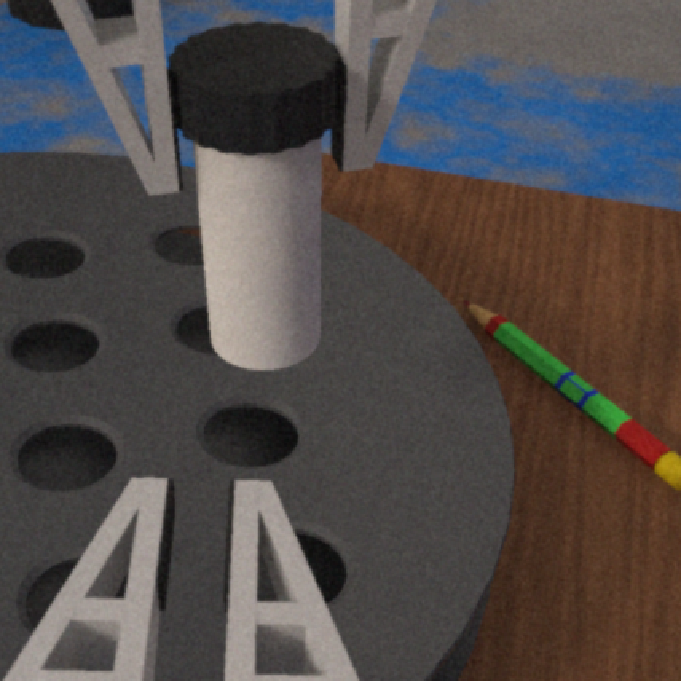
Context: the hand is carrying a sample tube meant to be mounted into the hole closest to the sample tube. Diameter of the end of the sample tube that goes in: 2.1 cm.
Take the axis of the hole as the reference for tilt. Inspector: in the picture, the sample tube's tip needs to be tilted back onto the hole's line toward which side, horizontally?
Left

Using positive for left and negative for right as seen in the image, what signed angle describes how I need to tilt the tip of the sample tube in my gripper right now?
4°

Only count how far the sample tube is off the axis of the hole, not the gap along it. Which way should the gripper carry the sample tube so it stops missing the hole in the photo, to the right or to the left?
It should carry it to the left.

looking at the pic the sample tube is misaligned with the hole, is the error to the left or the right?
to the right

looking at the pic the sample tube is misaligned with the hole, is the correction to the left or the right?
to the left

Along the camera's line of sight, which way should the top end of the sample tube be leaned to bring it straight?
Away from the camera

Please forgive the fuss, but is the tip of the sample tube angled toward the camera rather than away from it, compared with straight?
No

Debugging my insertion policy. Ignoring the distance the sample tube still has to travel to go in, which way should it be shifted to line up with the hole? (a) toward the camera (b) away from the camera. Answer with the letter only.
b

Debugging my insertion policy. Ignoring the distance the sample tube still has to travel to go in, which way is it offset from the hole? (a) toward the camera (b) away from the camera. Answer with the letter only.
a

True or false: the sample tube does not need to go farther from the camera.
False
